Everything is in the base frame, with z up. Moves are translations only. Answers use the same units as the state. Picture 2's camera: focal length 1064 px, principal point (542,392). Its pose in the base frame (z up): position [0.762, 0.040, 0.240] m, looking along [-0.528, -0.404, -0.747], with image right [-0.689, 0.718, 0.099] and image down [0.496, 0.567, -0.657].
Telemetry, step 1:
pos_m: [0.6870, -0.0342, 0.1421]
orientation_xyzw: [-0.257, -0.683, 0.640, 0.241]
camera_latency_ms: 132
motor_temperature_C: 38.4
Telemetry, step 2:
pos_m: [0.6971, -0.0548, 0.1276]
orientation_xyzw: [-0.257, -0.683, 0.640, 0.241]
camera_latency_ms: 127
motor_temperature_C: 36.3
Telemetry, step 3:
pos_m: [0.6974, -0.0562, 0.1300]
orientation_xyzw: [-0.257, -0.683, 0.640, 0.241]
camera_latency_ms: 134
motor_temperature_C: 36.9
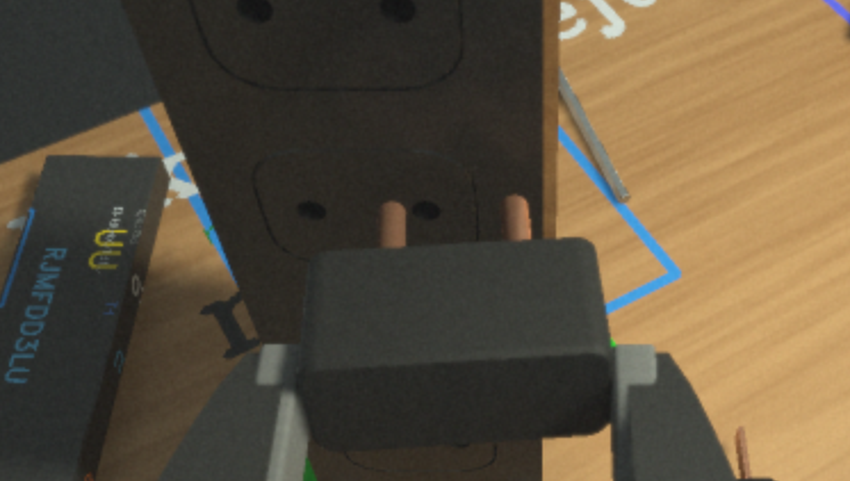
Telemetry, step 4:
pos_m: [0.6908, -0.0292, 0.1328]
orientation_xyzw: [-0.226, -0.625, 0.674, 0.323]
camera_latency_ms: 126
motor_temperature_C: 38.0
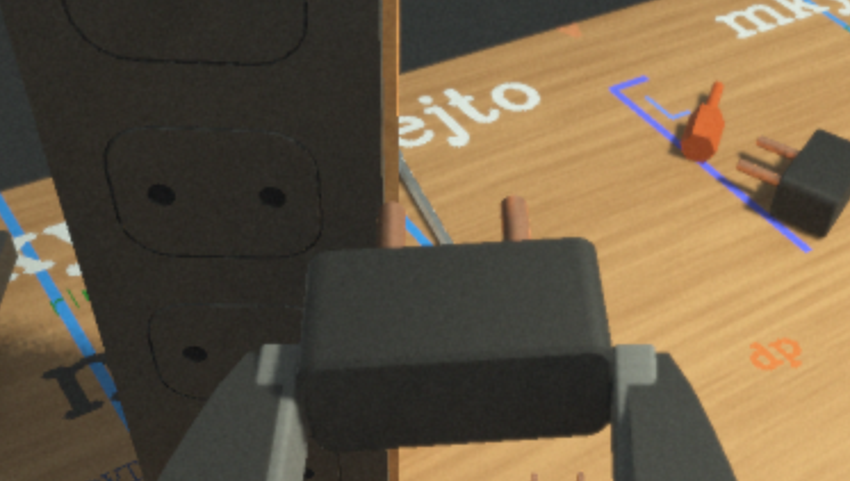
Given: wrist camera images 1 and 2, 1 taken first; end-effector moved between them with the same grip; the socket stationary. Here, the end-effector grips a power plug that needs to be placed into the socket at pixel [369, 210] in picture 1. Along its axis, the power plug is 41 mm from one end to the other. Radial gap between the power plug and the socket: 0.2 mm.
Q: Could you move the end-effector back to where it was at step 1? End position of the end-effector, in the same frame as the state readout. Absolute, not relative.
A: [0.6870, -0.0342, 0.1421]

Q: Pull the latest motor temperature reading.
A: 38.0 C
